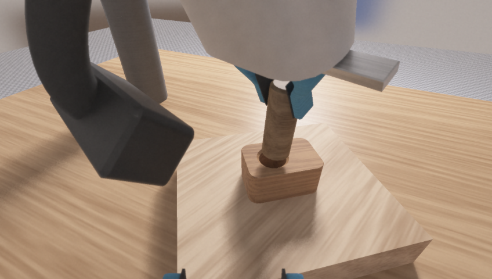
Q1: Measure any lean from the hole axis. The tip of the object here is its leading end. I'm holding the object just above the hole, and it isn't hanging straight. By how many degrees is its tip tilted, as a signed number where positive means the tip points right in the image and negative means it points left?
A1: -3°

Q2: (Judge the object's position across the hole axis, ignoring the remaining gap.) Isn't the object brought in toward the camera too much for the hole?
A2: Yes

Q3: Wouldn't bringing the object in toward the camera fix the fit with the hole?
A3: No

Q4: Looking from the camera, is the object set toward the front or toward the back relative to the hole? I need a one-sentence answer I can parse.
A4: It is set toward the front.

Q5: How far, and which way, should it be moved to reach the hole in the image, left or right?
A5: 1.6 mm left

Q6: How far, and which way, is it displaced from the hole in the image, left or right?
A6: 1.6 mm right

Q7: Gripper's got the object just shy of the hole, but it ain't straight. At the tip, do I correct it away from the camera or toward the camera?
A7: Toward

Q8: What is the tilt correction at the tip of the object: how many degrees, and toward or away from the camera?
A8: 2° toward the camera

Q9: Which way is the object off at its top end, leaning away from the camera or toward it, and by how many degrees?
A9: Toward the camera, 2°
